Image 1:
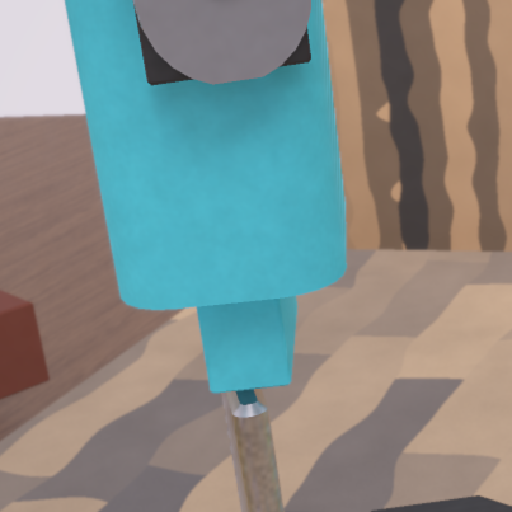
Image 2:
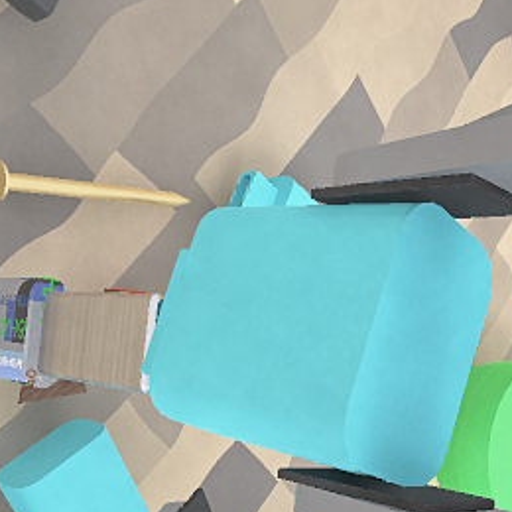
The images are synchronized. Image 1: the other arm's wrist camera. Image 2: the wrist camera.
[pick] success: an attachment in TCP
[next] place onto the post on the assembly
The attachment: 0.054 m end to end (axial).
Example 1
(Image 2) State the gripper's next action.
Swing the attachment's tail end 2 deg up in the image, pivoting on its leading end. Roll it 13 deg counterclockwise, as seen from its tail end. Shift the attachment 0.50 cm down in the image and 0.33 cm towards the camera. Then slide it straight on.

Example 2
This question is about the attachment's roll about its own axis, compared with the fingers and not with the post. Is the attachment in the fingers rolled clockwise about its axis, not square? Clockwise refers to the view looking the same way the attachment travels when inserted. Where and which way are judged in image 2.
yes
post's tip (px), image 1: (239, 377)
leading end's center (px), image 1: (257, 347)
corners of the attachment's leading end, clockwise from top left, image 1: (227, 314), (298, 306), (291, 386), (209, 395)
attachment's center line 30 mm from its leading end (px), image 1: (221, 109)
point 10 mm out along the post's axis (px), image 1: (227, 299)
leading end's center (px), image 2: (178, 318)
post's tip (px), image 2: (157, 344)
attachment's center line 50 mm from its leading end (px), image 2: (401, 347)
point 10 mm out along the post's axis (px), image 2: (192, 348)
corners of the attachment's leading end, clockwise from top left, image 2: (179, 247), (216, 268), (177, 386), (138, 372)
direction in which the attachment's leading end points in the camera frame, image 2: [-0.72, -0.15, 0.68]
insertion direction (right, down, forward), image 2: [-0.72, -0.11, 0.68]
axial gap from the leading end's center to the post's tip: 0.13 cm
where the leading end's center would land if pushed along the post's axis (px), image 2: (174, 318)
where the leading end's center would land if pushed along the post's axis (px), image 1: (258, 357)

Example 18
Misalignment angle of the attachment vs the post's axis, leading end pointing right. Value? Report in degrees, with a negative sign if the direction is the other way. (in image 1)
0

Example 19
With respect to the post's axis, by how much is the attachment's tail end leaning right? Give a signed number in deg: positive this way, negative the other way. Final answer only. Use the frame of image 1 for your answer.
0
